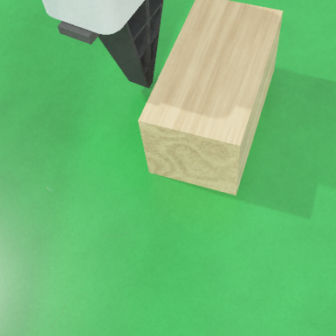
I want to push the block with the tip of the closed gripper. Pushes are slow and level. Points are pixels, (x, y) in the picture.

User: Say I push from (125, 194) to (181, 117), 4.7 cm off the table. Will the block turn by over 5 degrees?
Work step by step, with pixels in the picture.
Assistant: In the picture, it goes mostly up.
The center of mass is at (216, 91). Projected to the push's height, it's at (216, 70).
The push's line passes through the center of mass.
Pushing up, through the center of mass, slides it with almost no turn.
Answer: No.
